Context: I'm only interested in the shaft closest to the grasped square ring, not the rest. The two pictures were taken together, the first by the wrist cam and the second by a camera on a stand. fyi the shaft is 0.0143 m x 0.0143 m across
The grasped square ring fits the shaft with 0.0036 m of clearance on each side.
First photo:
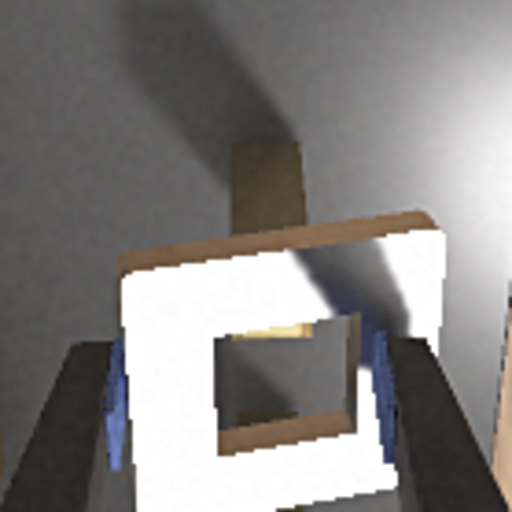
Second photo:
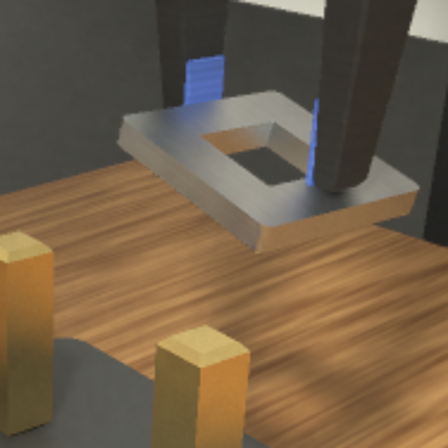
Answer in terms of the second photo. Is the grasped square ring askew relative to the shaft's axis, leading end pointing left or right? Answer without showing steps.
Left
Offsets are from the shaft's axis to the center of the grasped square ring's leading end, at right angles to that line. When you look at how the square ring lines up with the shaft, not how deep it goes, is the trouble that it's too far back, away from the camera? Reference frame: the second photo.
Yes
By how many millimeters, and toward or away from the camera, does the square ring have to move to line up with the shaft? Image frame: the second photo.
10 mm toward the camera.
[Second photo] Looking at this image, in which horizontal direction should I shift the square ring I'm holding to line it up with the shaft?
To the left.
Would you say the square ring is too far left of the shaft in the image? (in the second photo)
No
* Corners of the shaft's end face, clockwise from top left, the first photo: (241, 287), (301, 286), (300, 335), (242, 336)
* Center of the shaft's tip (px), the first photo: (271, 311)
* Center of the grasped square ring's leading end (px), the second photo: (264, 178)
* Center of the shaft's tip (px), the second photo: (203, 339)
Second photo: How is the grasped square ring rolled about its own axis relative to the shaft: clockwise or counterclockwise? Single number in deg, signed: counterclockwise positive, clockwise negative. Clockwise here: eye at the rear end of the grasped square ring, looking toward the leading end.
0
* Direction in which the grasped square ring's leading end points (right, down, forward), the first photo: [-0.24, -0.49, 0.84]
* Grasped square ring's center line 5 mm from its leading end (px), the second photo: (270, 156)
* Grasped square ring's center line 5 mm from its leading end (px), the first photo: (285, 383)
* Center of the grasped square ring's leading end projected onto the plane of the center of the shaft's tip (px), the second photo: (250, 323)
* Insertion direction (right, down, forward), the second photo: [-0.03, 0.87, 0.49]
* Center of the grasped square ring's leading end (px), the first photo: (276, 362)
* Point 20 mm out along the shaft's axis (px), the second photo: (210, 250)
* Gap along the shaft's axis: 33 mm
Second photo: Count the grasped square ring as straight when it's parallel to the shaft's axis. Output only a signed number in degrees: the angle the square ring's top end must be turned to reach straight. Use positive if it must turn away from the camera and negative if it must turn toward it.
9
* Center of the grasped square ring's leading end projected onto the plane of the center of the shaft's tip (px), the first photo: (271, 244)
